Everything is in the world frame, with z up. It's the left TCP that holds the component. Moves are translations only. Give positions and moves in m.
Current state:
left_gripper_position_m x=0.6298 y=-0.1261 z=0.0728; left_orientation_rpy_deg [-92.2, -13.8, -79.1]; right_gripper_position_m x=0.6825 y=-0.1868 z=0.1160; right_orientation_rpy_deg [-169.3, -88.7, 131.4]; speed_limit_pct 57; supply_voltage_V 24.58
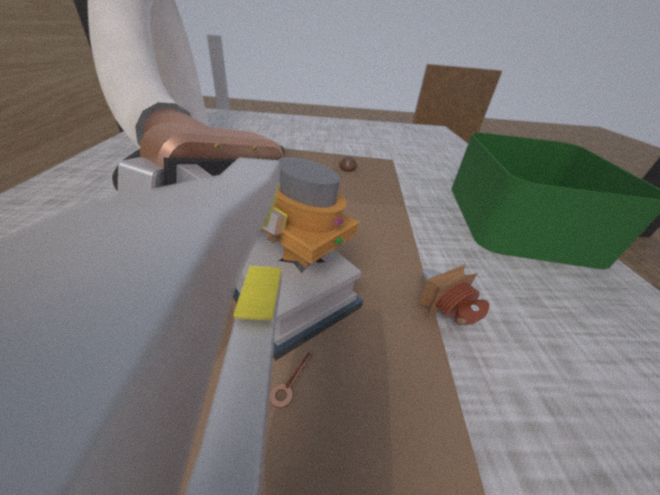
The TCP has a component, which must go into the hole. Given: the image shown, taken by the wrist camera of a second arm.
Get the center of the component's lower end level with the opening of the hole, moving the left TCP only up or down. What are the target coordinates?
x=0.6298 y=-0.1261 z=0.0708
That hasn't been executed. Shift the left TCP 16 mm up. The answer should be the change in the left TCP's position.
x=0.0000 y=0.0000 z=0.0160
